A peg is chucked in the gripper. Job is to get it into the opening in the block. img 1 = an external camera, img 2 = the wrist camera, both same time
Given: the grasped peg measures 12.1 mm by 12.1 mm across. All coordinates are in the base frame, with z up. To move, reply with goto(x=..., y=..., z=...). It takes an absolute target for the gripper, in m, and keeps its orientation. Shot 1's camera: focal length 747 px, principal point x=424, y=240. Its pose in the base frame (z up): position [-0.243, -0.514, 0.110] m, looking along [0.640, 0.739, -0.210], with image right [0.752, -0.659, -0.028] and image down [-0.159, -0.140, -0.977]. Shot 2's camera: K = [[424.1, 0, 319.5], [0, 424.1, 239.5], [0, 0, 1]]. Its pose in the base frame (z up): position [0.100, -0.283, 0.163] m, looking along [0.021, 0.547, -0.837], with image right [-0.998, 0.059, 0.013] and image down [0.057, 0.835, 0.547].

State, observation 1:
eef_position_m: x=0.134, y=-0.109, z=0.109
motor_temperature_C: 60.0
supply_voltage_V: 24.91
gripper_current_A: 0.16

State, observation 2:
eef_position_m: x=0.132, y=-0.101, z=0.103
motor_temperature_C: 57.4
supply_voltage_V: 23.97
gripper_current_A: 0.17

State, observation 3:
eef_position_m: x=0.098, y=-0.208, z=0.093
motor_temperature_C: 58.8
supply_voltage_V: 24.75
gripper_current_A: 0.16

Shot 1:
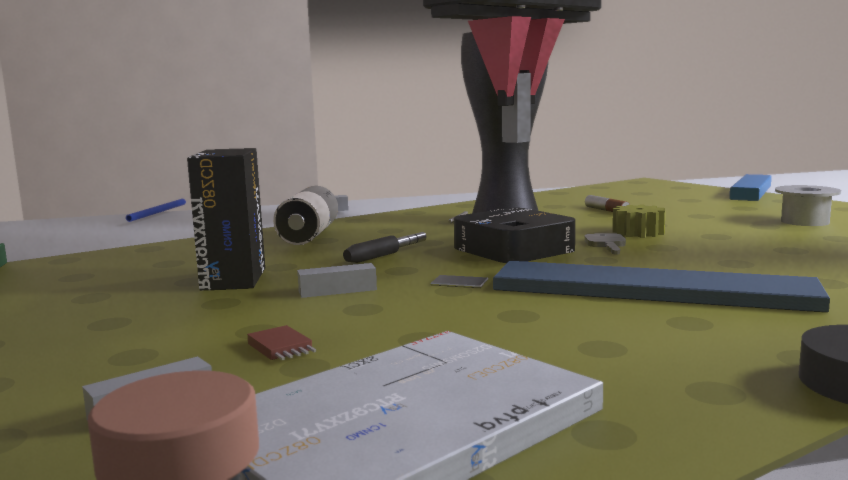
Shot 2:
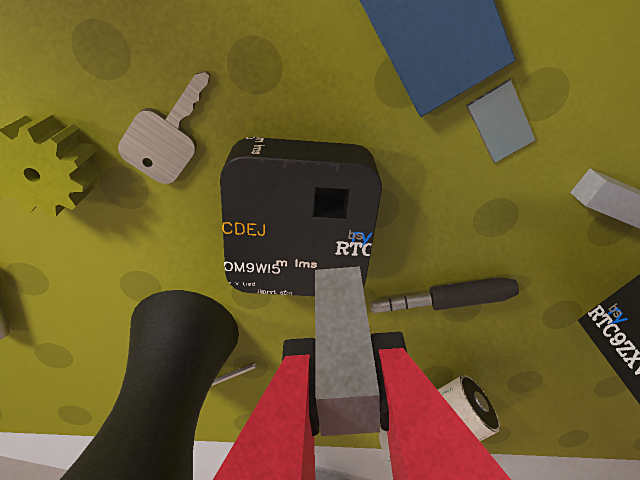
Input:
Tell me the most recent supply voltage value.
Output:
24.75 V
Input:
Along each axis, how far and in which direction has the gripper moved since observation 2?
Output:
x=-0.034, y=-0.107, z=-0.010
